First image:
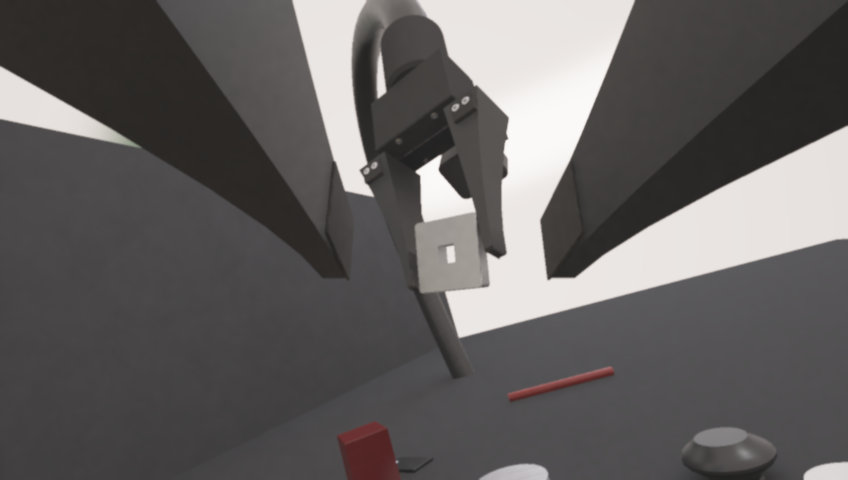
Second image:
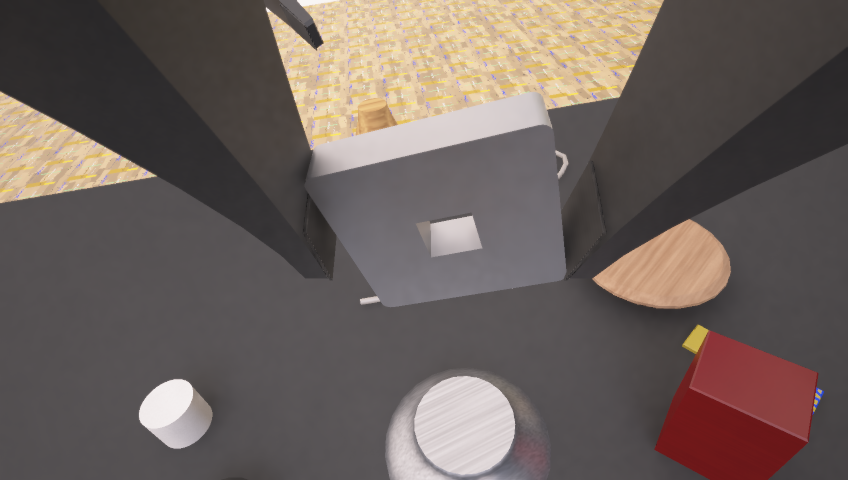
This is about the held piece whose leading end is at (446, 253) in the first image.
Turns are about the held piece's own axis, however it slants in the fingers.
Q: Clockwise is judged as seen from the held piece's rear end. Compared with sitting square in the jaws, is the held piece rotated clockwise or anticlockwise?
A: Anticlockwise
